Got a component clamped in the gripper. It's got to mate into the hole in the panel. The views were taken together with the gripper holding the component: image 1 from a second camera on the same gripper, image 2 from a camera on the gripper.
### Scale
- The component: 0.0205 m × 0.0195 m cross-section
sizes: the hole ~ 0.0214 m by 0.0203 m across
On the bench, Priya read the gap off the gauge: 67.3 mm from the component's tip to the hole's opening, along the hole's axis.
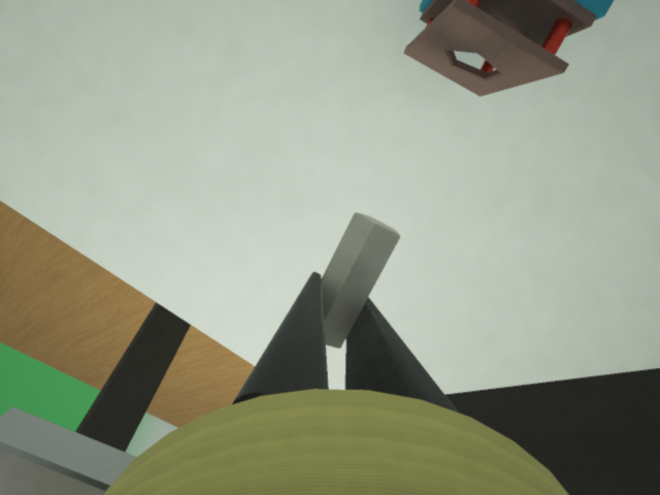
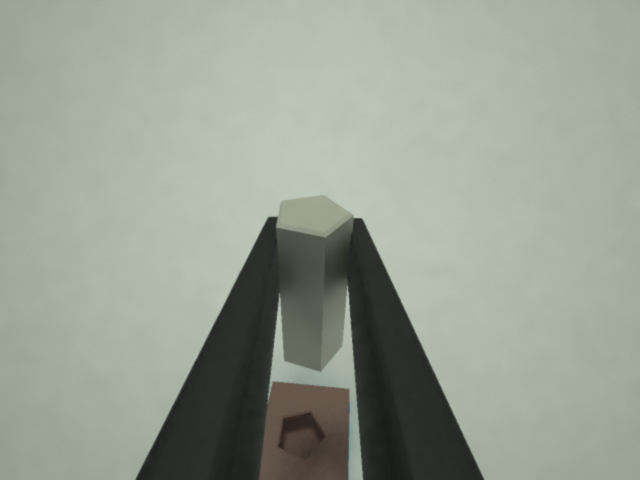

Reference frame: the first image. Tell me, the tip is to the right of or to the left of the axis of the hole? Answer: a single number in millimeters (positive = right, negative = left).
-3.6
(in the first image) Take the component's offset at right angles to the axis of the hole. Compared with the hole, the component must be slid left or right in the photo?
Right
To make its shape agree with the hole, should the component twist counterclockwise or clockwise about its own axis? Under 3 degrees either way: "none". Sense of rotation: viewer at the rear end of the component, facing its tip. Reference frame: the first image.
clockwise
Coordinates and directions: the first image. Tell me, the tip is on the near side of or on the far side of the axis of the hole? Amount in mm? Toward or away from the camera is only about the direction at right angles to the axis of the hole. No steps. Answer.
near side, 5.0 mm
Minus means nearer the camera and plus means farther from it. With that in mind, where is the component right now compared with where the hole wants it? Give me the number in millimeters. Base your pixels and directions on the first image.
-5.0 mm
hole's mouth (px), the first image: (471, 65)
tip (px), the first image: (379, 222)
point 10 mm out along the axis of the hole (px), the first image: (458, 91)
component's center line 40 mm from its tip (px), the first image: (335, 307)
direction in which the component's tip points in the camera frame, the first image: [0.43, -0.88, -0.21]
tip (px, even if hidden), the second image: (310, 347)
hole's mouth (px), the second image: (300, 433)
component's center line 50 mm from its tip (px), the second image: (312, 225)
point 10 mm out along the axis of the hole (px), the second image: (300, 422)
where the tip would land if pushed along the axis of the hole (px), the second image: (309, 443)
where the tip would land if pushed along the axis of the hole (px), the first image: (465, 57)
